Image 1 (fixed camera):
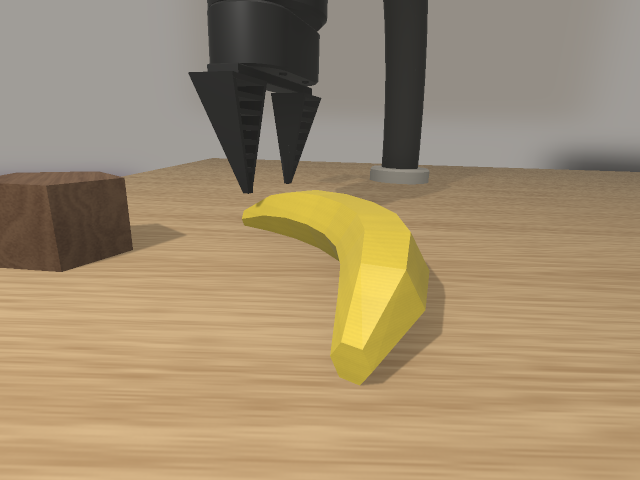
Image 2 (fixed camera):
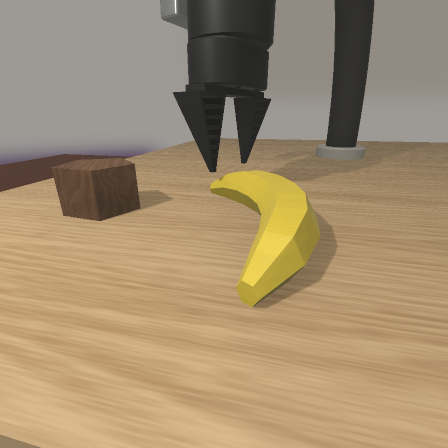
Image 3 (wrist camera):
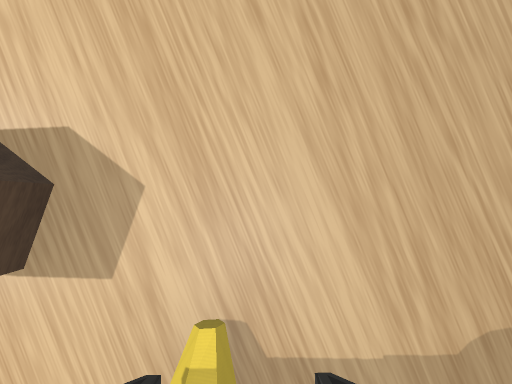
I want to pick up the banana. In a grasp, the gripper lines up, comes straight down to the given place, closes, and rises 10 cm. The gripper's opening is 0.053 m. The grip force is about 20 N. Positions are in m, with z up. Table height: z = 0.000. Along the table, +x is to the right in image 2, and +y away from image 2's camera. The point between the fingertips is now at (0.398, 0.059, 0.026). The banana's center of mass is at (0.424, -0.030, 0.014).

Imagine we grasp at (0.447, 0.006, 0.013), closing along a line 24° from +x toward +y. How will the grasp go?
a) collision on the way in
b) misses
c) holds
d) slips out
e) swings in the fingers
a
